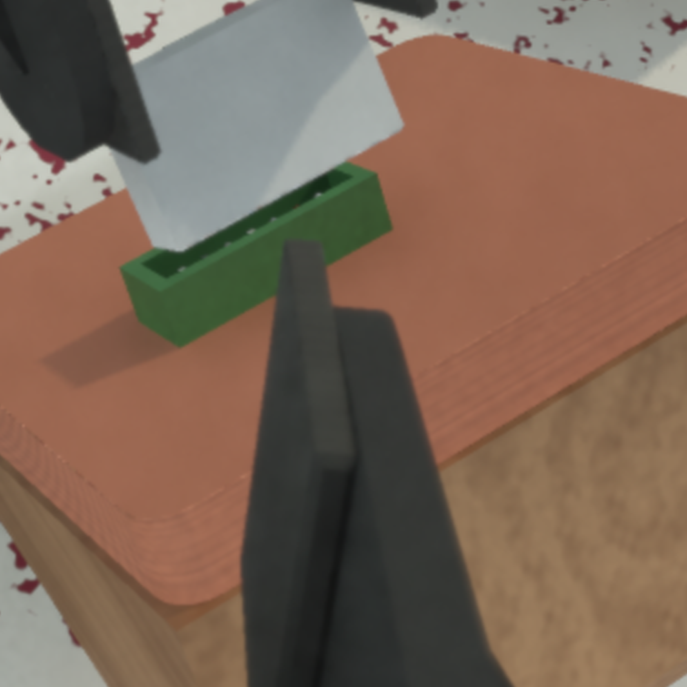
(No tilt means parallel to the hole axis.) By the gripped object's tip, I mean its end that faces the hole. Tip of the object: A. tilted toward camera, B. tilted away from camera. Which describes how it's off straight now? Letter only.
A
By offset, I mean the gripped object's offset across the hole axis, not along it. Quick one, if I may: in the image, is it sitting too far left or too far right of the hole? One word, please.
right
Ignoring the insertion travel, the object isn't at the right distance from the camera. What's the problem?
It's too close to the camera.
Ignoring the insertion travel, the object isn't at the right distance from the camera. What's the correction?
Move it farther from the camera.
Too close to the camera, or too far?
Too close.
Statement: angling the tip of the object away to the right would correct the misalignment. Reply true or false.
false
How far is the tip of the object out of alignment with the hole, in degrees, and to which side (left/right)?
6 degrees, right
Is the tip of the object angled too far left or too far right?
Too far right
